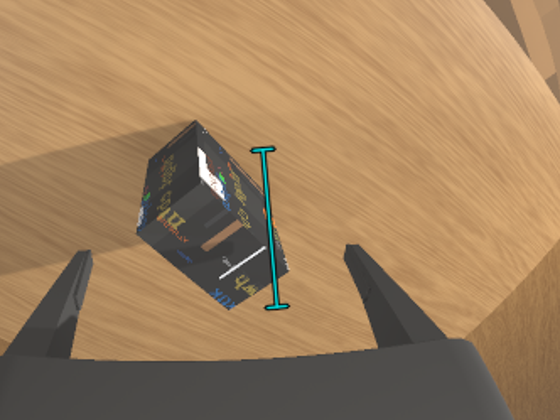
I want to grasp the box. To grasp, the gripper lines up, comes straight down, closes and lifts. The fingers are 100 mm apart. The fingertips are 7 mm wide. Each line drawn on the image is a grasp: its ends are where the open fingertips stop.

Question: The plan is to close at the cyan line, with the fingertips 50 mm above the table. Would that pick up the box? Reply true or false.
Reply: false
